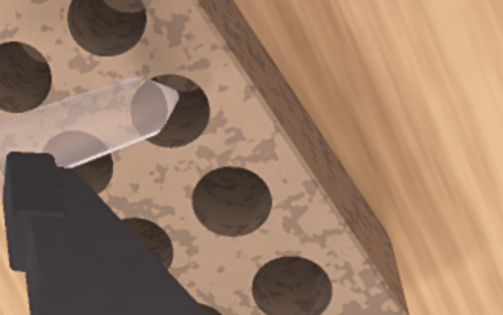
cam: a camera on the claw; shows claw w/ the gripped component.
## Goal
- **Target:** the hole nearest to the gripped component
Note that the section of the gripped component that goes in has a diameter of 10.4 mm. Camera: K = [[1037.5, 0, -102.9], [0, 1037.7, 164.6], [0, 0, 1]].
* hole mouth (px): [169, 111]
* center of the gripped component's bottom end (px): [172, 96]
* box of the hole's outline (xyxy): [130, 74, 209, 147]
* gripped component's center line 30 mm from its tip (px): [64, 134]
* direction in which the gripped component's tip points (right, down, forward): [0.73, -0.24, 0.64]
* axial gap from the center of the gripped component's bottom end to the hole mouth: 4 mm
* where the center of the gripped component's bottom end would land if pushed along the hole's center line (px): [173, 89]

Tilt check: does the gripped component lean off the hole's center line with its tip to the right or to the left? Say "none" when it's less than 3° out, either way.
right

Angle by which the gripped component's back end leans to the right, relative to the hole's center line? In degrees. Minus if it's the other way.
-28

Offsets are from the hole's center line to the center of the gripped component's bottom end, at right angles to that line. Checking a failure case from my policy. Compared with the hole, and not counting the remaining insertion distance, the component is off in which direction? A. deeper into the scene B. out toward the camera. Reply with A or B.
B

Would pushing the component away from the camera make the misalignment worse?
No
